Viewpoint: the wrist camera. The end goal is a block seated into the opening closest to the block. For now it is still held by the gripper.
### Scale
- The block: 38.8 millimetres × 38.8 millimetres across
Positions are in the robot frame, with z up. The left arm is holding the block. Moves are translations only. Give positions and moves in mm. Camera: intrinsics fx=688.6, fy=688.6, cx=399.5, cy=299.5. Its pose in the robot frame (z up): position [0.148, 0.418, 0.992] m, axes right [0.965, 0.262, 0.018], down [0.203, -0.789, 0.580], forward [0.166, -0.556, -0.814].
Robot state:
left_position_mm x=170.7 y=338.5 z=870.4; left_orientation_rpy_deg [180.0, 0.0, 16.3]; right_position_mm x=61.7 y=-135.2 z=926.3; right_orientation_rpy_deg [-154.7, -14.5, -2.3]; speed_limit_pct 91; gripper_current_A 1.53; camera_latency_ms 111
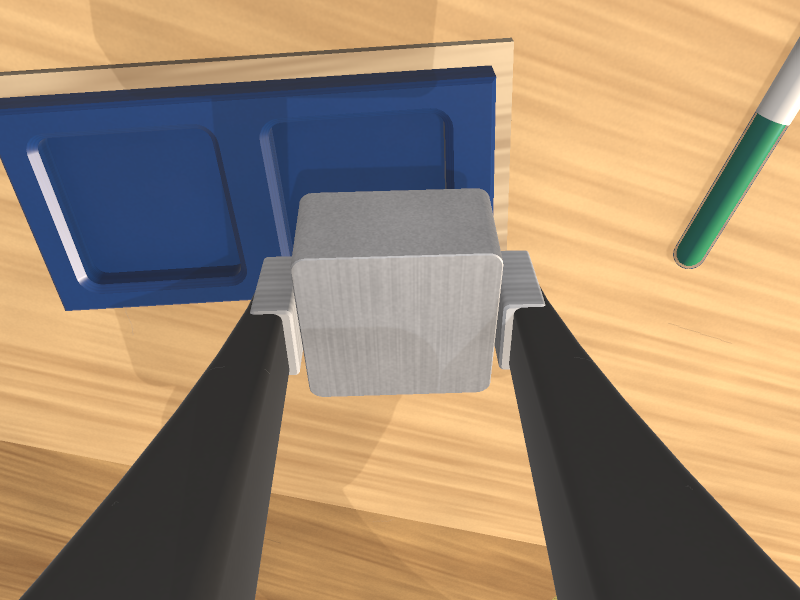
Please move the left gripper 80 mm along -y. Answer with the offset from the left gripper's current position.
x=0.0 y=-80.0 z=0.0
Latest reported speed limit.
91%
